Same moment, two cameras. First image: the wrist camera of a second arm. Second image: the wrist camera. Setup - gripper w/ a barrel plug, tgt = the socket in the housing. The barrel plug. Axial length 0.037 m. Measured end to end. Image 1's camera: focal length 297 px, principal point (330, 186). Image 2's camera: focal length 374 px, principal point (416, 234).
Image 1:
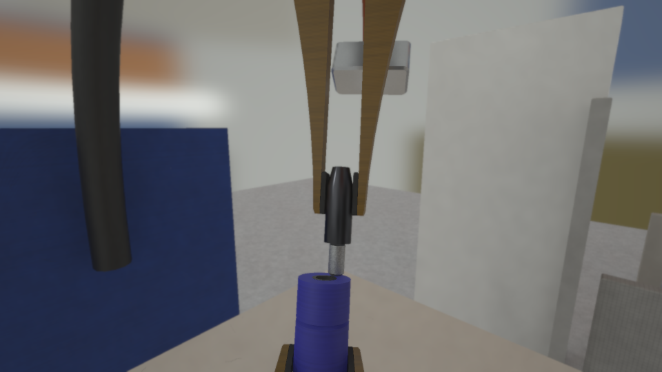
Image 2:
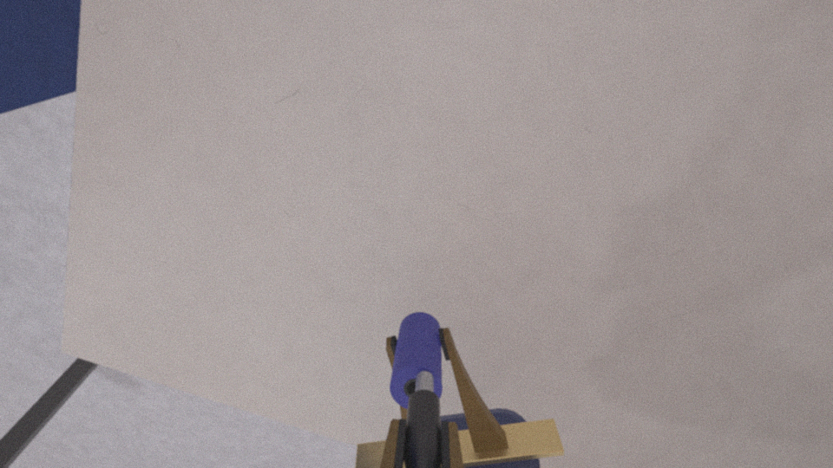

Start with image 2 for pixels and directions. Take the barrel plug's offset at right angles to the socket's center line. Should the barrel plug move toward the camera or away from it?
away

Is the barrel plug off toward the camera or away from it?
toward

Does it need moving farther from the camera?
Yes.

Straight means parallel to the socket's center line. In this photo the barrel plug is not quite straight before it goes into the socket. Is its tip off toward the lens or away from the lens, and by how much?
Toward the lens, 2°

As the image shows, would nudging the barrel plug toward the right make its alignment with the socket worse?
Yes
